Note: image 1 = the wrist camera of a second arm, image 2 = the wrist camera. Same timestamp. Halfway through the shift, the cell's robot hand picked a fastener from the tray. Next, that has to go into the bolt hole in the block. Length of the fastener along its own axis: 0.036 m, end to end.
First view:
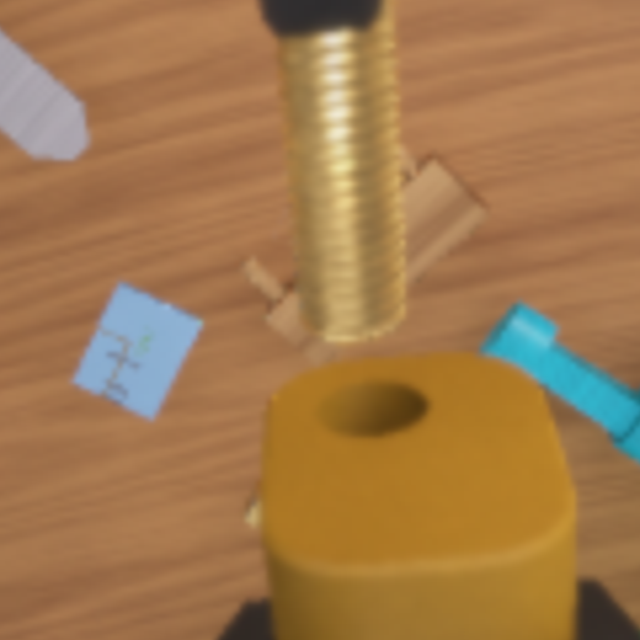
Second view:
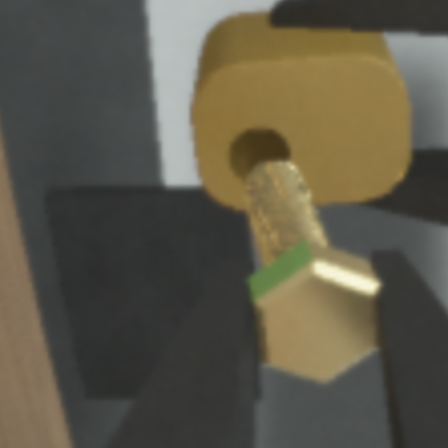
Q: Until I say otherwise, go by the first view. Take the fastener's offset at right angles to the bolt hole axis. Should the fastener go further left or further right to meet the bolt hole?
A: right

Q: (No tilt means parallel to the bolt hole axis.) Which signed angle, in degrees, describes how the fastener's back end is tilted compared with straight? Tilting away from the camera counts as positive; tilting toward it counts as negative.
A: -6°

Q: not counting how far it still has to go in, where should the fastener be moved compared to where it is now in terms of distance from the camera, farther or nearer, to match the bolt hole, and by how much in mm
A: farther, 1.6 mm
